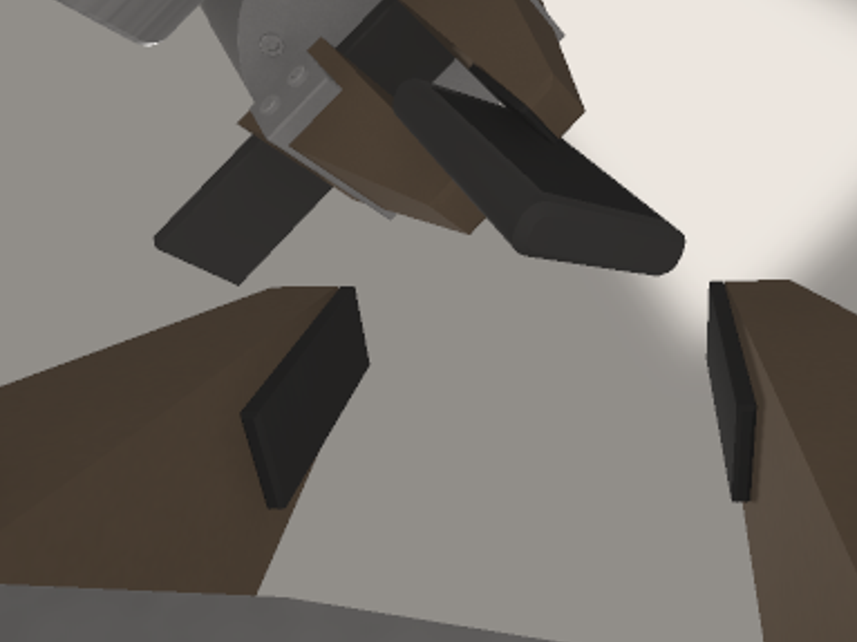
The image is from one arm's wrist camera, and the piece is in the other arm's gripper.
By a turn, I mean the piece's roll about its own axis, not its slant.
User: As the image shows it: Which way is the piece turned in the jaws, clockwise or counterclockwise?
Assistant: Counterclockwise
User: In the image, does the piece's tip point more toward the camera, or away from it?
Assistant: Toward
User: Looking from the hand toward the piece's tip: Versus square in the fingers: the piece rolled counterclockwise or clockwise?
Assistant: Clockwise
